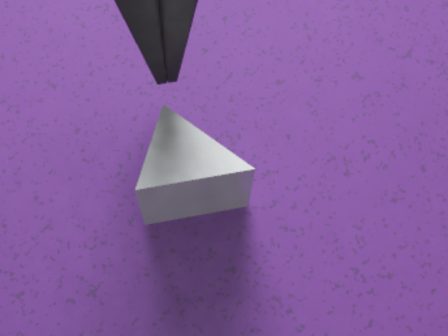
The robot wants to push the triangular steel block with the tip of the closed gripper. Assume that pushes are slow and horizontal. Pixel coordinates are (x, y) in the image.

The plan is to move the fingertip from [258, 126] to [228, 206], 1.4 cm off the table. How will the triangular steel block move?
It slides, and turns clockwise by about 45° (seen from above).
